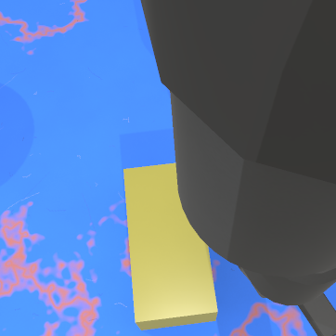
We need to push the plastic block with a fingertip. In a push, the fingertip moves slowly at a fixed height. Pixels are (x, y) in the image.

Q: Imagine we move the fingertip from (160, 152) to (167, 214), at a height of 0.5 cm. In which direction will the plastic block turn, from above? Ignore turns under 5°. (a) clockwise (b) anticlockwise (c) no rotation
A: c
